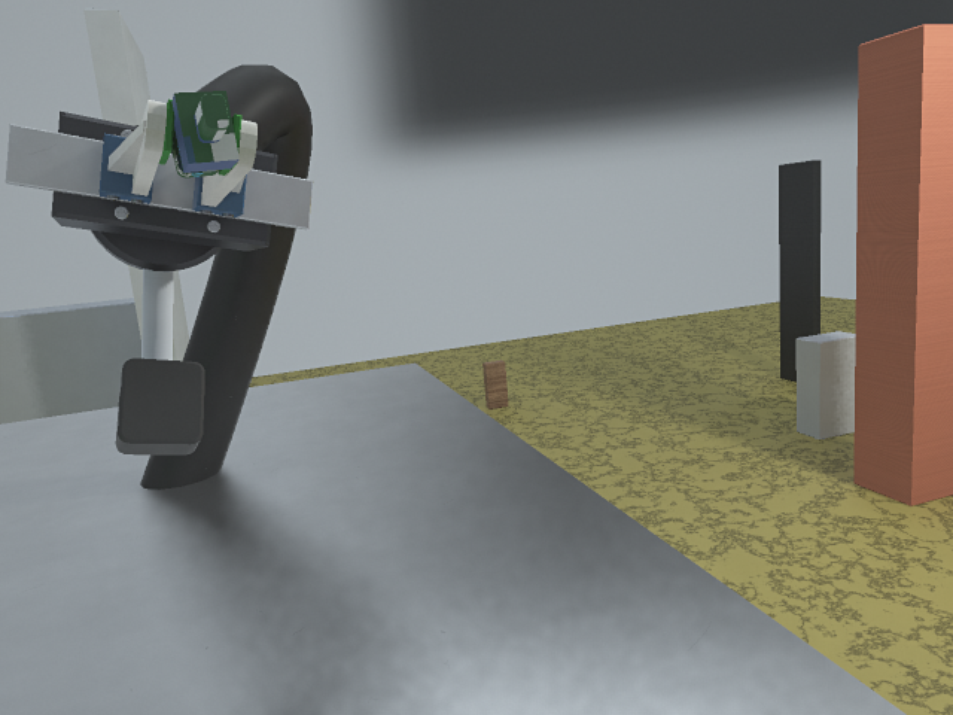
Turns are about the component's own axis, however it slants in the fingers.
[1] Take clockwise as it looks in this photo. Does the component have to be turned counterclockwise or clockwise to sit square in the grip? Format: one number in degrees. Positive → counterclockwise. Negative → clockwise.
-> -16
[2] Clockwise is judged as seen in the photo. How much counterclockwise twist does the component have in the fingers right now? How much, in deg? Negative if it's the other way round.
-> +16
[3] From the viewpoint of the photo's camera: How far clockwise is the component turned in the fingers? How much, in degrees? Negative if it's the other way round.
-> -16
